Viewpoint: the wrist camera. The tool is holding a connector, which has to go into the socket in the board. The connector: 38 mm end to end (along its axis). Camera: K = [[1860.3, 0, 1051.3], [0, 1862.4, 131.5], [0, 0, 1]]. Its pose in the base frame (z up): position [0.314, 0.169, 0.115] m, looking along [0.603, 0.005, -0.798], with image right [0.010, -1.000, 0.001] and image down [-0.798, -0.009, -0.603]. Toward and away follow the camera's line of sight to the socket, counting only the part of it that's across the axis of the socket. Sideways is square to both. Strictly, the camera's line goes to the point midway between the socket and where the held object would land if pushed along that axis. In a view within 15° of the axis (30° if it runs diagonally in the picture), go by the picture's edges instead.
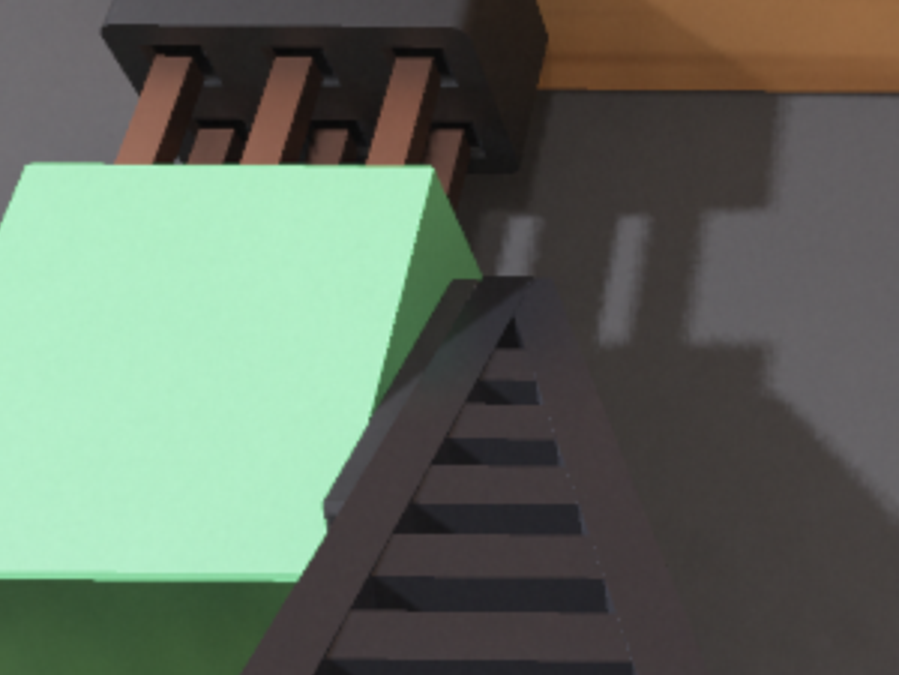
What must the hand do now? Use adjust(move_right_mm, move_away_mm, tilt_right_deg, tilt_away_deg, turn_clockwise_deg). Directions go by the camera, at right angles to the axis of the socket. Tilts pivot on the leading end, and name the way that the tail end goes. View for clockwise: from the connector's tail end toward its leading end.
adjust(0.0, 0.0, 0, 0, 0)
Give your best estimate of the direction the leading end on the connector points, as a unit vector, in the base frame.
[1.00, 0.00, 0.00]
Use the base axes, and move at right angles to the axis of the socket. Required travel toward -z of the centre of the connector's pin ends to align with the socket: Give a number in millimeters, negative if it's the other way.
0
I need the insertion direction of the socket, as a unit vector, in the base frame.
[1.00, 0.00, 0.00]
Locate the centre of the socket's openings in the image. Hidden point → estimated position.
[319, 103]
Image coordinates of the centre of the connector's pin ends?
[318, 105]
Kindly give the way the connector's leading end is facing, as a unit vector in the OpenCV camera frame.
[0.01, -0.80, 0.60]
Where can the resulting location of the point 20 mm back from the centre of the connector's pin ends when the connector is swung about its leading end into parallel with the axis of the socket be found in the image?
[239, 359]
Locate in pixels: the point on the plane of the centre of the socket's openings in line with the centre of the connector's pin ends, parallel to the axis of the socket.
[319, 103]
